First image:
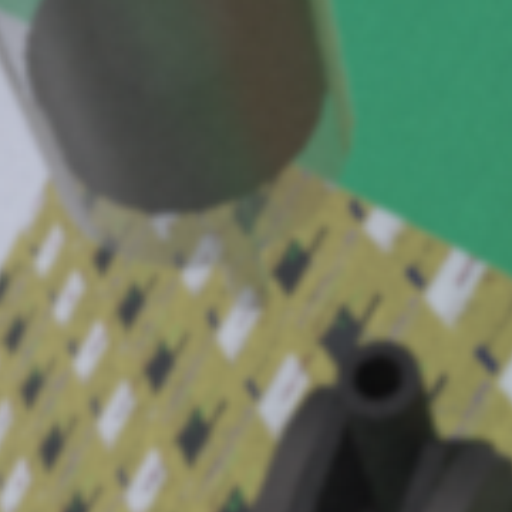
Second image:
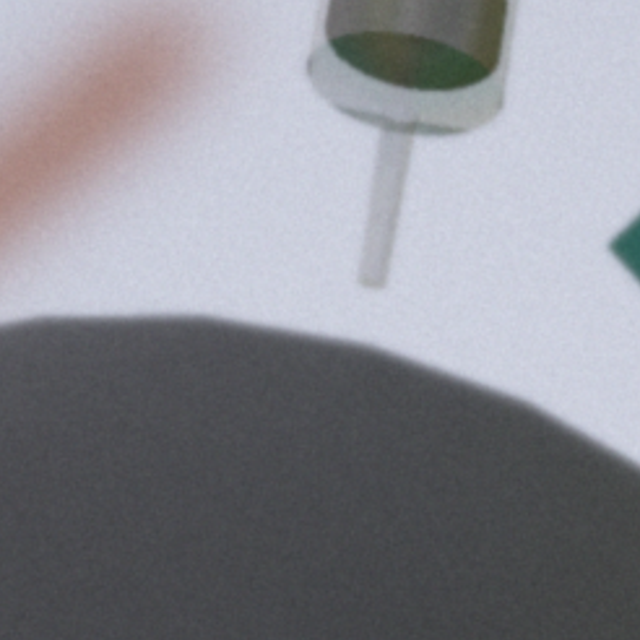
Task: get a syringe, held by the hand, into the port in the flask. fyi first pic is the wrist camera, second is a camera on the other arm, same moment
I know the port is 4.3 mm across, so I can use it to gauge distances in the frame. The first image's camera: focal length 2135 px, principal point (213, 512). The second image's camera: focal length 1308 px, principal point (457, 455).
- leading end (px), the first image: (251, 296)
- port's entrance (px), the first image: (378, 377)
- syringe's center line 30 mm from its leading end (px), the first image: (179, 69)
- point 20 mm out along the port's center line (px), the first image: (340, 255)
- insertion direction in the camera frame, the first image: [0.21, 0.40, 0.89]
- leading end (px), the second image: (371, 283)
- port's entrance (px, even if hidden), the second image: (427, 432)
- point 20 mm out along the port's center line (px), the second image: (449, 248)
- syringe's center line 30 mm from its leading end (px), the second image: (416, 23)
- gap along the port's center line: 14 mm
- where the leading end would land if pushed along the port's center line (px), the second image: (353, 418)
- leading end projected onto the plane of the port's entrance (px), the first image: (284, 379)

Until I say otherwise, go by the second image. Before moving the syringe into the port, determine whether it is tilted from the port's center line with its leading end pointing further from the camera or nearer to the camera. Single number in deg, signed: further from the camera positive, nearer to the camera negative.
-1

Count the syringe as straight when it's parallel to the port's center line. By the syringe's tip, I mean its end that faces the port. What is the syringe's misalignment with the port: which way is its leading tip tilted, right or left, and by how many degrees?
Left, 2 degrees

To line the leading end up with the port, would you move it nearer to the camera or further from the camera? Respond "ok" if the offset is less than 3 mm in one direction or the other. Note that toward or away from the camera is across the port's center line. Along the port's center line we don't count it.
ok

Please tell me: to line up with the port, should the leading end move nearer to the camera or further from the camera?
further
